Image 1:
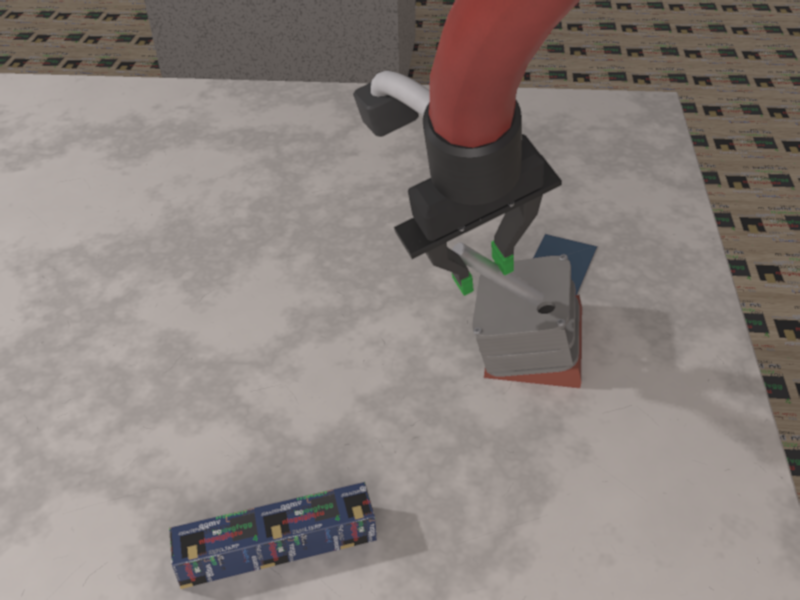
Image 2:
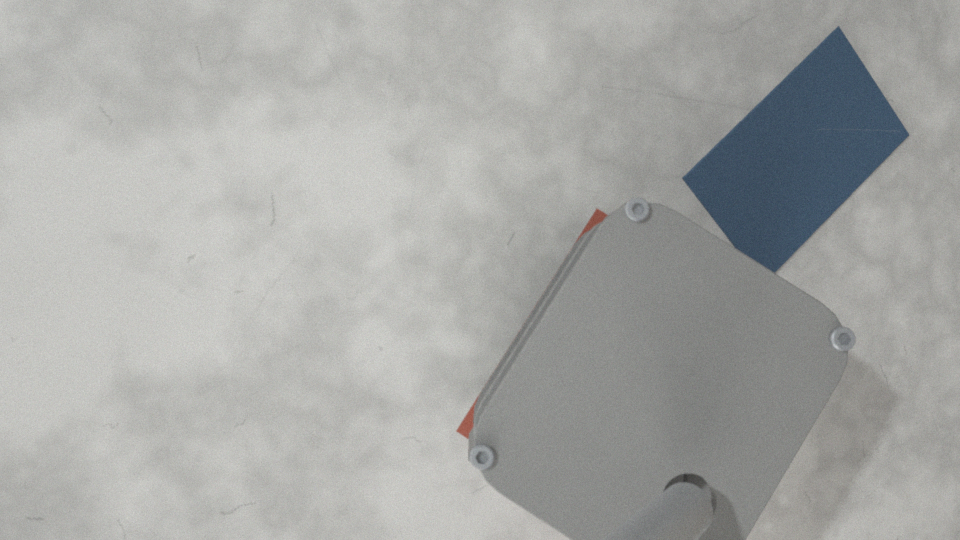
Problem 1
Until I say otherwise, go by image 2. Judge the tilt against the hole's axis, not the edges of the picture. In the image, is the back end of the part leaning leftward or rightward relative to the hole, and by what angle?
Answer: Leftward, 32.8°

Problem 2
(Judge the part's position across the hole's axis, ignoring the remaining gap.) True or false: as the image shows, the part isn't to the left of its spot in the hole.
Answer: False

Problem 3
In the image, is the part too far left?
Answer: Yes

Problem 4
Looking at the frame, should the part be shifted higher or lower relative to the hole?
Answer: Lower
